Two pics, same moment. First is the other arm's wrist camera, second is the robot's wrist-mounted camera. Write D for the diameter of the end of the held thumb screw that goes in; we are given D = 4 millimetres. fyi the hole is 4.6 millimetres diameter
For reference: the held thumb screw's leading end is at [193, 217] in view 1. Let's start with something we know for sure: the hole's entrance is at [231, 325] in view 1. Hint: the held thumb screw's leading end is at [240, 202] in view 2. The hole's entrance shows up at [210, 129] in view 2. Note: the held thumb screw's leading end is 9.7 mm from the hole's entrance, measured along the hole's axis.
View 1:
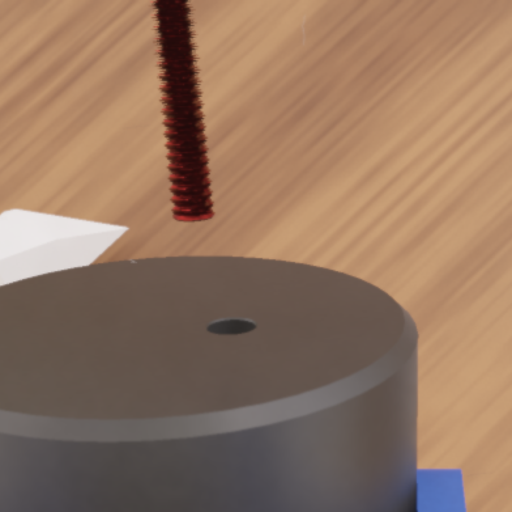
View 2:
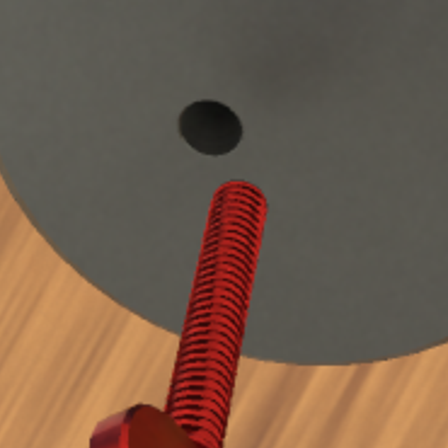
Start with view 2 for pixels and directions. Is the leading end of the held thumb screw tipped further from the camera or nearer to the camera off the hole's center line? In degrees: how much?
0.3° nearer
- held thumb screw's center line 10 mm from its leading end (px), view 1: [182, 102]
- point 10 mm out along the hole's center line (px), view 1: [223, 219]
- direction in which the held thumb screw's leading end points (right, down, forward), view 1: [0.02, 0.90, 0.43]
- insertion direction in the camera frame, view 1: [0.00, 0.89, 0.45]
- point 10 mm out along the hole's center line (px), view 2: [188, 199]
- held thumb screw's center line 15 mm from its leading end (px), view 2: [214, 327]
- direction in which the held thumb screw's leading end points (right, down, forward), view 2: [0.01, -0.65, 0.76]
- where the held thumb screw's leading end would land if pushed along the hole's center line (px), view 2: [259, 134]
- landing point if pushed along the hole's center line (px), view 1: [202, 319]
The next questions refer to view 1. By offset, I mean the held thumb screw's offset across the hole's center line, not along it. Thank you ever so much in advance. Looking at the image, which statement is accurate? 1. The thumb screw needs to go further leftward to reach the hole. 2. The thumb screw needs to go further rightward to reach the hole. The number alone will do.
2
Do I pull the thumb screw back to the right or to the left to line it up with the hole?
right
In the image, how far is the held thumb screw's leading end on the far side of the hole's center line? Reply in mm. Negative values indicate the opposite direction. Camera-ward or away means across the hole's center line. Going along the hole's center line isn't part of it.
2.4
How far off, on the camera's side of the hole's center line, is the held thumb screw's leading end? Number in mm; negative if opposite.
-2.4
